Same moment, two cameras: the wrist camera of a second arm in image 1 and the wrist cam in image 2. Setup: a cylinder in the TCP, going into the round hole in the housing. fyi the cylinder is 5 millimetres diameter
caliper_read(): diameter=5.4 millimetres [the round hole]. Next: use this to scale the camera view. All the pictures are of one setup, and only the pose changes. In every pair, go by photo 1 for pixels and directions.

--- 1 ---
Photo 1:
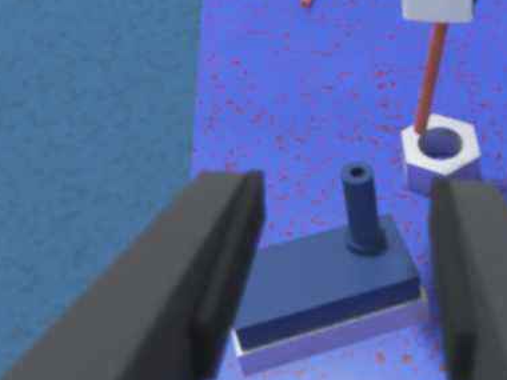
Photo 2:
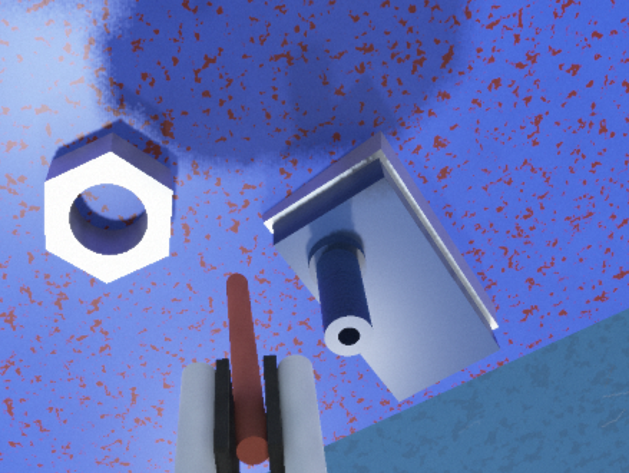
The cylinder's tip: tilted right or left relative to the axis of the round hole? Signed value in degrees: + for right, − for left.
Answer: -10
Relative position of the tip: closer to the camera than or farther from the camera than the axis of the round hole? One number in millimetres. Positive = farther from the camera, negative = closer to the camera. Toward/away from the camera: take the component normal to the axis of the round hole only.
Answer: +19.4

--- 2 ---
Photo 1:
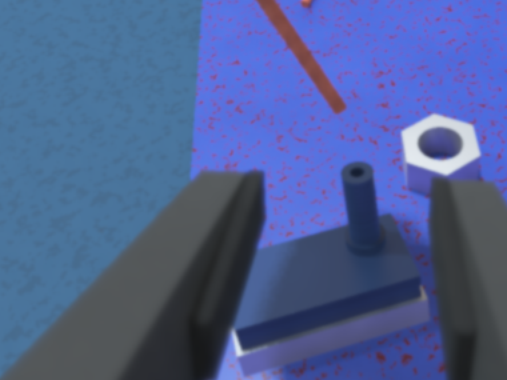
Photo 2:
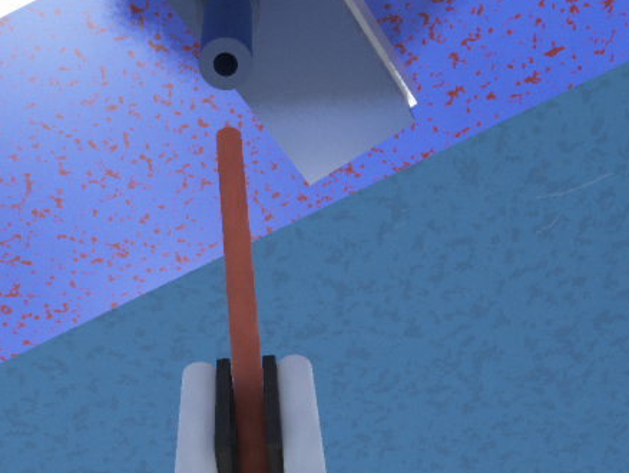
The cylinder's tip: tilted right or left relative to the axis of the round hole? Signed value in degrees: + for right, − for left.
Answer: +24

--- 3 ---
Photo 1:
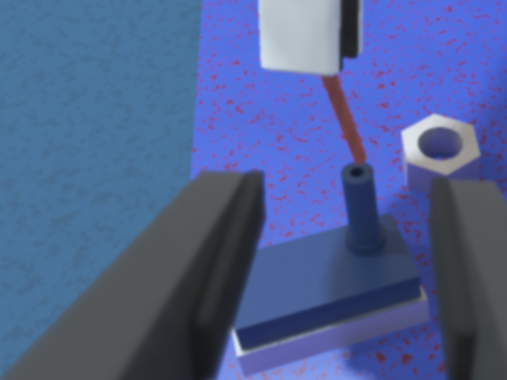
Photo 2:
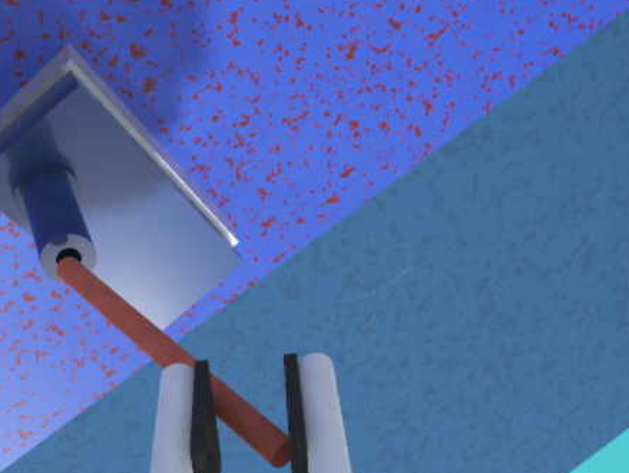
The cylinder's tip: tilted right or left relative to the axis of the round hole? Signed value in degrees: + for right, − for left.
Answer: +8
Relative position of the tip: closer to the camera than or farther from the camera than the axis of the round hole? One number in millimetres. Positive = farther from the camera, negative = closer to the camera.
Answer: +0.4
